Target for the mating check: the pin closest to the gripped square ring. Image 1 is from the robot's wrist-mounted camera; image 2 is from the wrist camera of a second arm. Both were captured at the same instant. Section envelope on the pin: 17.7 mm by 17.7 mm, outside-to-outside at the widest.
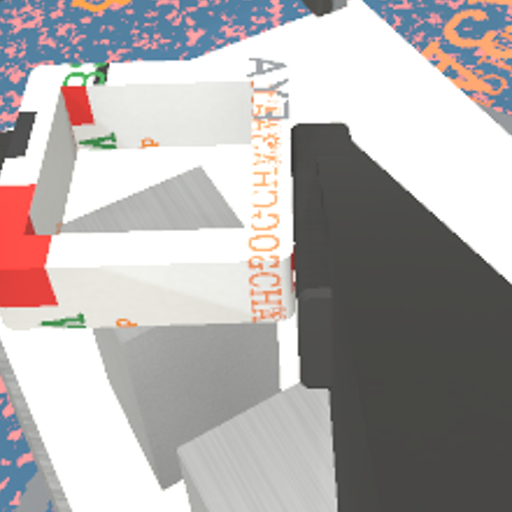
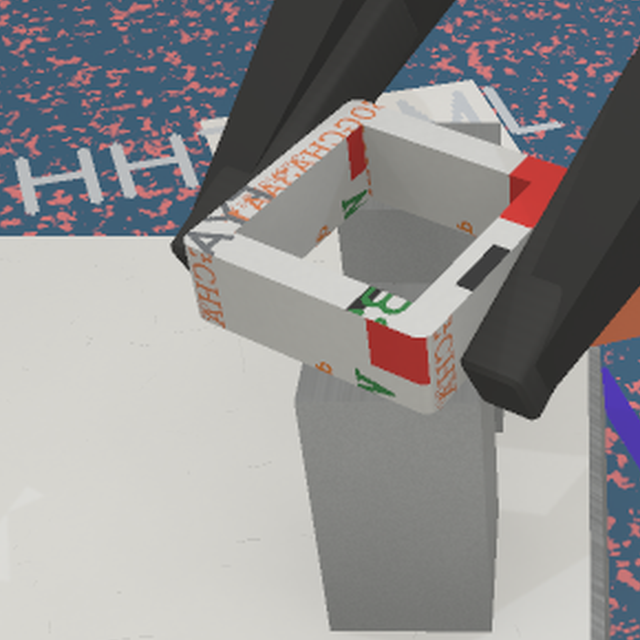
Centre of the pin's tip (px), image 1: [164, 246]
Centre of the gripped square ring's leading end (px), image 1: [160, 215]
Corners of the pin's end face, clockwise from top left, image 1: [58, 225], [200, 164], [275, 268], [120, 343]
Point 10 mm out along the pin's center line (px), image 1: [152, 185]
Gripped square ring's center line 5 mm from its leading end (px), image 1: [154, 182]
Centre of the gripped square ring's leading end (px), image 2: [393, 282]
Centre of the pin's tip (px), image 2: [395, 339]
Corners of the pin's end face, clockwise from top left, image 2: [319, 282], [488, 283], [480, 402], [294, 401]
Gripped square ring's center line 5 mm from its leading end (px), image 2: [389, 243]
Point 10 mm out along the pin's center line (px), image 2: [388, 261]
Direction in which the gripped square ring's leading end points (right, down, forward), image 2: [0.02, 0.78, 0.63]
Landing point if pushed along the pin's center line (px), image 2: [398, 332]
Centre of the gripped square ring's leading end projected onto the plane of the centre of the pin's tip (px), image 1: [167, 253]
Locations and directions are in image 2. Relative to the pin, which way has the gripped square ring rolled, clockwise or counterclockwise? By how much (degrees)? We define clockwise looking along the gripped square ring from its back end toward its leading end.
Clockwise, 29 degrees
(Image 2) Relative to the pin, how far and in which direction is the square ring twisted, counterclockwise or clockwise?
It's twisted 29° clockwise.
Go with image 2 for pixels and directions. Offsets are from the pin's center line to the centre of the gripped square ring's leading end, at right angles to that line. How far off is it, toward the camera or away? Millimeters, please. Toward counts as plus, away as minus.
-1.1 mm
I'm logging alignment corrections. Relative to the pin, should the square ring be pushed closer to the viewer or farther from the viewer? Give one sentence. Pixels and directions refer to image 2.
It should be pushed closer to the viewer.
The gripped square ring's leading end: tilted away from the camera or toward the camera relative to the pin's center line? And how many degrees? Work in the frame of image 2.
Away, 1 degree
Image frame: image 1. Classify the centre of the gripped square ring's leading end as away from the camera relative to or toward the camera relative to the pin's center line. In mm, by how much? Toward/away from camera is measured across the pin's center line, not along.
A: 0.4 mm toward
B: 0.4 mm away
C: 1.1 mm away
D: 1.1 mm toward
D
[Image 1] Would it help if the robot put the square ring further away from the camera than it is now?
Yes
